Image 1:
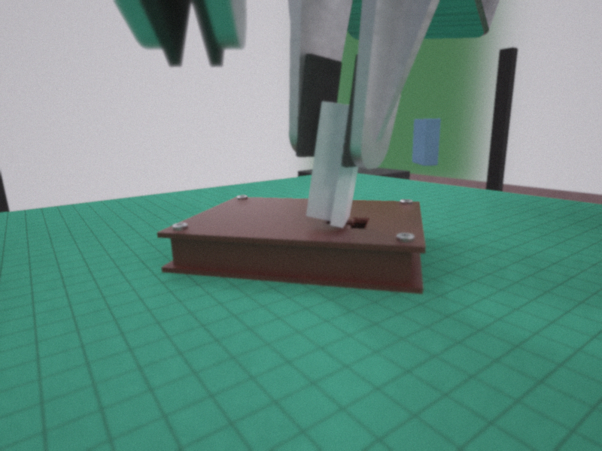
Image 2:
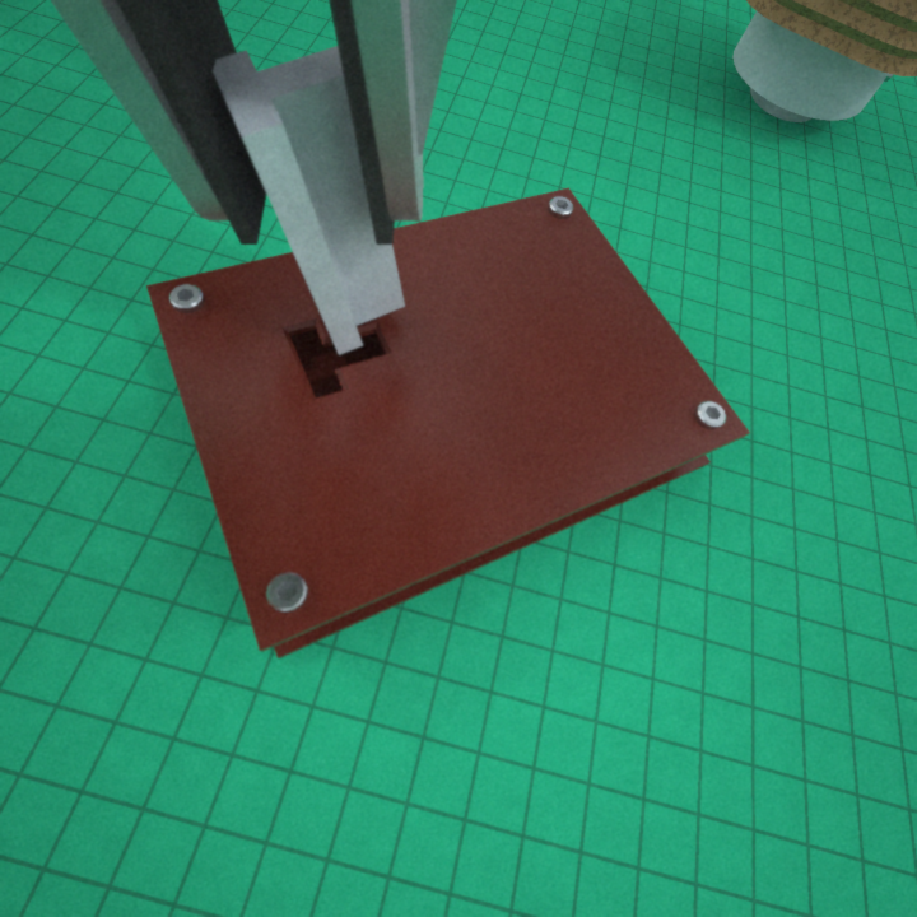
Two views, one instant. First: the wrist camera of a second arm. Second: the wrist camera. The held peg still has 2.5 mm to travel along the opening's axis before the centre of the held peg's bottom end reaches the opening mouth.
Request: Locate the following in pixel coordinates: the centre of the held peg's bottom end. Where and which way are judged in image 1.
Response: (326, 217)
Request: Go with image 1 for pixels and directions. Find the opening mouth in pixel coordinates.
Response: (345, 222)
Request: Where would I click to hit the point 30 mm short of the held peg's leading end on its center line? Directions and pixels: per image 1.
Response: (341, 128)
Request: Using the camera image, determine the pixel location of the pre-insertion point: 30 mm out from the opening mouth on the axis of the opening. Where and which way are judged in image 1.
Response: (345, 134)
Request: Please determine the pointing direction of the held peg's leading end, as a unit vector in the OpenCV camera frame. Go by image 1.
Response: [-0.13, 0.93, 0.34]
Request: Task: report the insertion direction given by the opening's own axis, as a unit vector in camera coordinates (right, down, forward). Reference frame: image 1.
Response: [0.03, 0.97, 0.26]
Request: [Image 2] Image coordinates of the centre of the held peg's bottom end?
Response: (362, 310)
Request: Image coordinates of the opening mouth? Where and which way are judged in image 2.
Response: (341, 349)
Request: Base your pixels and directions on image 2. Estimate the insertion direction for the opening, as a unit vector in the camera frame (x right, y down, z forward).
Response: [-0.13, 0.42, 0.90]
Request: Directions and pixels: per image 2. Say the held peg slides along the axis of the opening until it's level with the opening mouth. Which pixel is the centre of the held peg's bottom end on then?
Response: (363, 319)
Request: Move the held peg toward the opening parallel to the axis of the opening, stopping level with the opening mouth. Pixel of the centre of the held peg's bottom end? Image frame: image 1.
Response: (327, 224)
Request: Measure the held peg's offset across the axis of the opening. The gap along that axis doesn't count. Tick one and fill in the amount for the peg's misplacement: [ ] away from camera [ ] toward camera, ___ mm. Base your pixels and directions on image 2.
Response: Away from camera, 6.1 mm
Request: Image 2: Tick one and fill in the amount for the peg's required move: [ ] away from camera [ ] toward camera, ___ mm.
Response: Toward camera, 6.1 mm
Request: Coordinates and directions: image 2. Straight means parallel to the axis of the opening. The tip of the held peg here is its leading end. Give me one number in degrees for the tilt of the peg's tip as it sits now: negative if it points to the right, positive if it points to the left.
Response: -10°
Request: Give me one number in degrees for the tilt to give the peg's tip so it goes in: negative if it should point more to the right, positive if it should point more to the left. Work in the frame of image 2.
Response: +10°
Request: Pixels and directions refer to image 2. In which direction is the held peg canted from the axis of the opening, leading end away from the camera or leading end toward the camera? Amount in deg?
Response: 0 degrees
